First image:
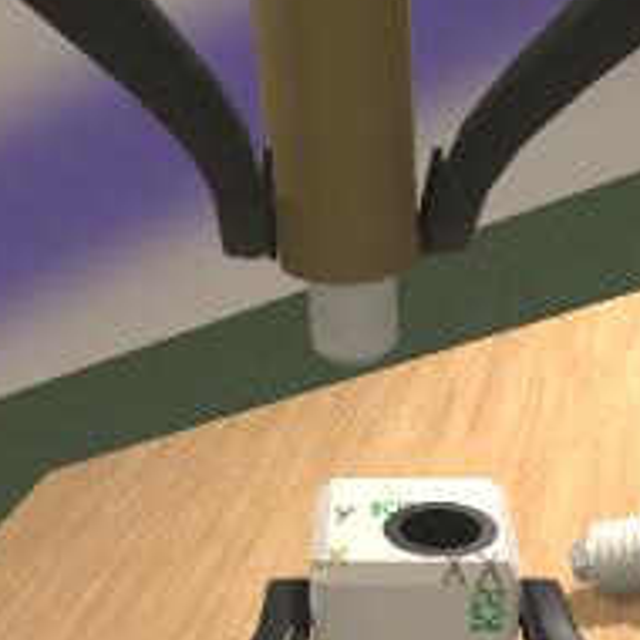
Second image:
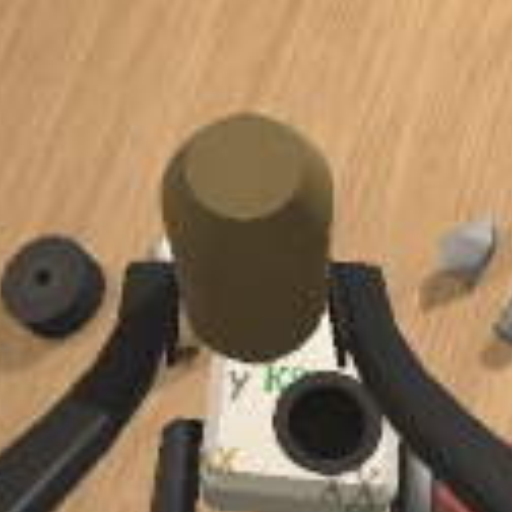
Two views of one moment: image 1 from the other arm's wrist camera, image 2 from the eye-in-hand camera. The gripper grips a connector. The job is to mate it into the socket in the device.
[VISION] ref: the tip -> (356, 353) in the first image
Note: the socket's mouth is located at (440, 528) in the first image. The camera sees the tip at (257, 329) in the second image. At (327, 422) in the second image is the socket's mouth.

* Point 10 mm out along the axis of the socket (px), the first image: (442, 470)
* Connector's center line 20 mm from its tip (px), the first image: (346, 215)
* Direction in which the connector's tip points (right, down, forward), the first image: [0.05, 0.82, 0.57]
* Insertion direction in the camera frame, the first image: [0.00, 0.87, 0.49]
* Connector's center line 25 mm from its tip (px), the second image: (252, 265)
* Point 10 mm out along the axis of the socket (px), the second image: (333, 400)
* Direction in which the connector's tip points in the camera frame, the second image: [0.05, 0.38, 0.92]
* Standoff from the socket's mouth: 27 mm
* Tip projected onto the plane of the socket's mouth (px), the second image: (251, 394)
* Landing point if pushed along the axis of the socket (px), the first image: (358, 518)
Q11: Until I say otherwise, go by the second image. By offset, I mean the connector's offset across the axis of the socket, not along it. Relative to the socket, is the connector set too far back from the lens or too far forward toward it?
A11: Too far back from the lens, 2 mm.
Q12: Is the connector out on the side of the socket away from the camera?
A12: Yes
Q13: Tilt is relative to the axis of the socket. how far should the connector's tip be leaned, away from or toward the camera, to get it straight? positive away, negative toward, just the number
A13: -5.2°
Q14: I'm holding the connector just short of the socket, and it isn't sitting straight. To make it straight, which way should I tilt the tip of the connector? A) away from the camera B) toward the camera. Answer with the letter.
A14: B
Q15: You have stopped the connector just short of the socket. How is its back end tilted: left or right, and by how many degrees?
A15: Left, 2.6°
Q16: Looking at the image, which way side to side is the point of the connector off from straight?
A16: Right
